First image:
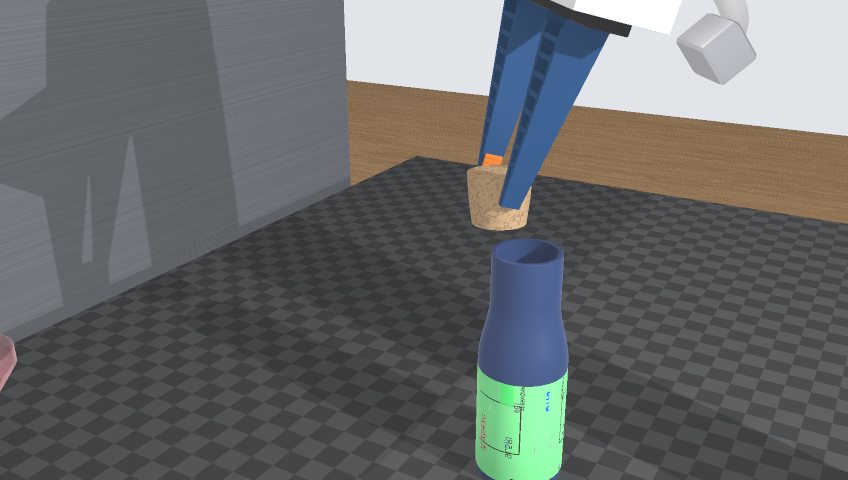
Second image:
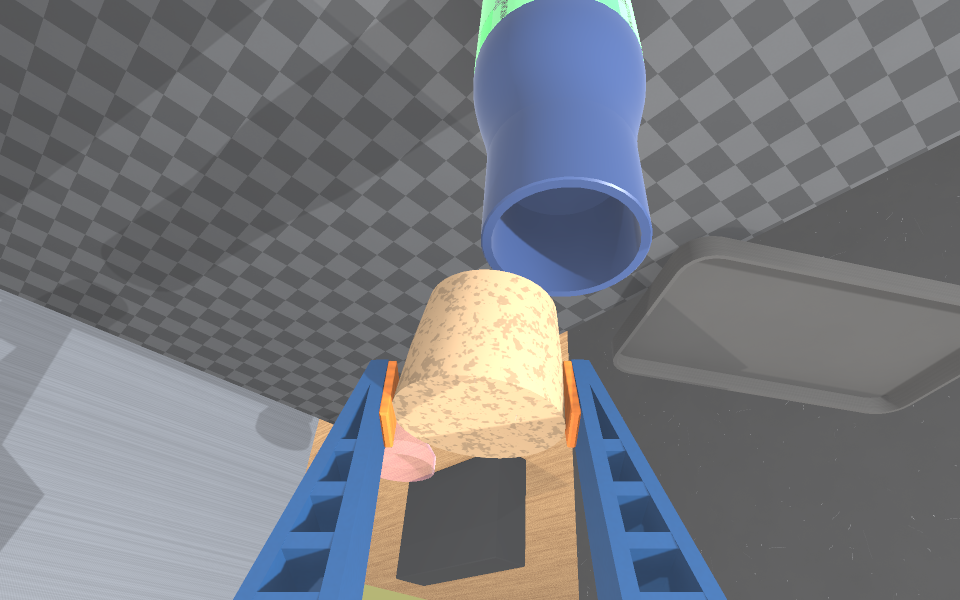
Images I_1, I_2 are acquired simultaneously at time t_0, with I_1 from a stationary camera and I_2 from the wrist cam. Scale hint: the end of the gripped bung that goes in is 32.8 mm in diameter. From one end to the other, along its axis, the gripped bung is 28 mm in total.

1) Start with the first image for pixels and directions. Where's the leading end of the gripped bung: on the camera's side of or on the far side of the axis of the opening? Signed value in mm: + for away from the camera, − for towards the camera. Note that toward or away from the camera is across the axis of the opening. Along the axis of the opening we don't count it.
+11
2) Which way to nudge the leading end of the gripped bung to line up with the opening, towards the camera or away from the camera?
towards
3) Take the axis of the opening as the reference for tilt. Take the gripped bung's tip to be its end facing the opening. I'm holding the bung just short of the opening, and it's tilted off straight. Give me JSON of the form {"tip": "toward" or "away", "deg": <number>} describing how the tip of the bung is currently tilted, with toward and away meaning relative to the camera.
{"tip": "toward", "deg": 3.4}
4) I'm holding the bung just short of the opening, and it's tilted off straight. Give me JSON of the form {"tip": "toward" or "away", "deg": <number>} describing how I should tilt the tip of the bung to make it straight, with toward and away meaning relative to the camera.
{"tip": "away", "deg": 3.4}
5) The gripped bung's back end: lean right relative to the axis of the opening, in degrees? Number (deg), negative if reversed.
-1.1
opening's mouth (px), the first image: (527, 251)
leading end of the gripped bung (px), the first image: (499, 222)
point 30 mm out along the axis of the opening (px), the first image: (530, 197)
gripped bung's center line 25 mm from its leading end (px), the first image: (499, 176)
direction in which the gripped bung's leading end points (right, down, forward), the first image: [0.02, 0.95, 0.31]
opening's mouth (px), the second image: (565, 244)
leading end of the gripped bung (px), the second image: (492, 312)
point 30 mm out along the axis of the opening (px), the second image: (570, 356)
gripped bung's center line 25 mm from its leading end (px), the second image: (479, 409)
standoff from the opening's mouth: 12 mm
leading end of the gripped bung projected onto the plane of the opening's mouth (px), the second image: (494, 274)
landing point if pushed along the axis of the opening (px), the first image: (498, 242)
